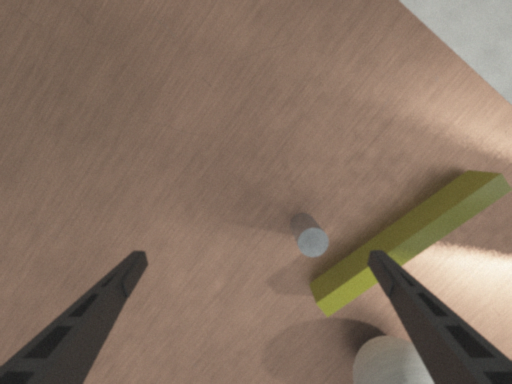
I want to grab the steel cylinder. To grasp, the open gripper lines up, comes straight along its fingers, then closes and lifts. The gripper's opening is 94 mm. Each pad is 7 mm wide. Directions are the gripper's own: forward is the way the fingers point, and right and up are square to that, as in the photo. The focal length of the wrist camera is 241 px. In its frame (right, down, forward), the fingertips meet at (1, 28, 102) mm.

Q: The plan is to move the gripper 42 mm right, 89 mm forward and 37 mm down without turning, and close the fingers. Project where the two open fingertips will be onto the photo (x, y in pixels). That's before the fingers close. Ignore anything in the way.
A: (251, 220) and (365, 220)

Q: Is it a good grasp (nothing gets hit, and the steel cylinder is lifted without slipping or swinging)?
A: Yes.

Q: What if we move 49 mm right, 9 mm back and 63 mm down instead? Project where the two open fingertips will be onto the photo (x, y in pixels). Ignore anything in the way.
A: (261, 369) and (448, 369)

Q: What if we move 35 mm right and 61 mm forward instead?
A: (238, 194) and (382, 194)
